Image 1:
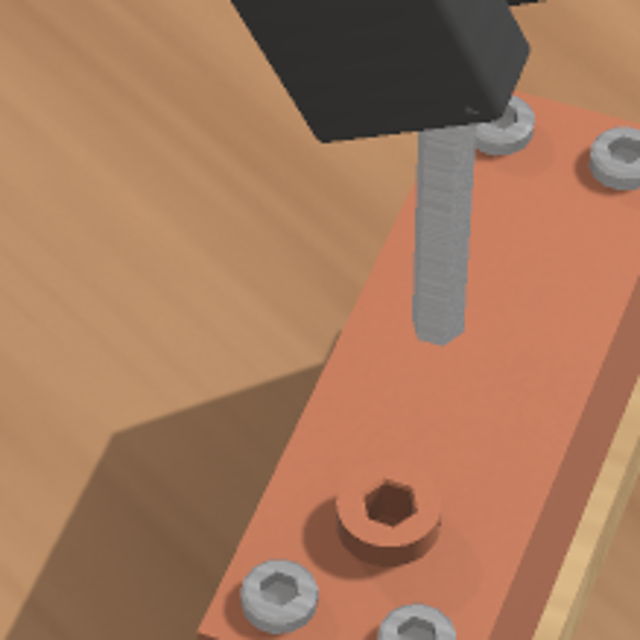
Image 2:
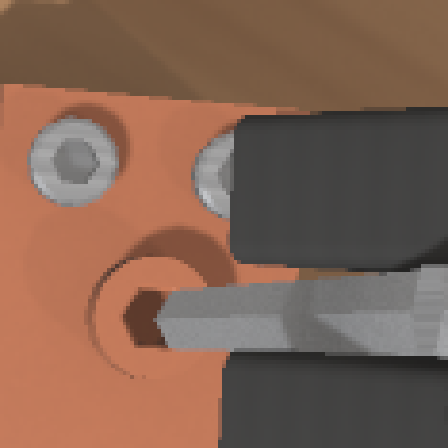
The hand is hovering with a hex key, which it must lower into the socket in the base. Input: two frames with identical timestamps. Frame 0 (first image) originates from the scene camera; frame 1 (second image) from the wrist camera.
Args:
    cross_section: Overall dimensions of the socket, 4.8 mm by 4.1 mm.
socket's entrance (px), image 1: (388, 503)
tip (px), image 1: (437, 327)
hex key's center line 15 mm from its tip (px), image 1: (443, 204)
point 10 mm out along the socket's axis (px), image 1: (391, 436)
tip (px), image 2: (186, 320)
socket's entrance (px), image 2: (155, 317)
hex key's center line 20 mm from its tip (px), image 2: (265, 318)
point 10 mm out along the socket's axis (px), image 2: (184, 319)
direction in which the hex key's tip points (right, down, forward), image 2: [-0.17, 0.03, 0.98]
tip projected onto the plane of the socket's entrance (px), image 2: (110, 314)
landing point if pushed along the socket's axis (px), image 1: (426, 514)

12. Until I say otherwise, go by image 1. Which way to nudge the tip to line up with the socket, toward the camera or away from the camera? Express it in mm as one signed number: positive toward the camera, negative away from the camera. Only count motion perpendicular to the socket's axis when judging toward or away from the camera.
-1.0

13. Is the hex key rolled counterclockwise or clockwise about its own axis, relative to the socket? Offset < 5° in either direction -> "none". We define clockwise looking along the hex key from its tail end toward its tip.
none

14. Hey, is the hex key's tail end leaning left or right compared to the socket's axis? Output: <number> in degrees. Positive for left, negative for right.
1

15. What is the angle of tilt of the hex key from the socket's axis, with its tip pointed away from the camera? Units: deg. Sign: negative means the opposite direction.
1
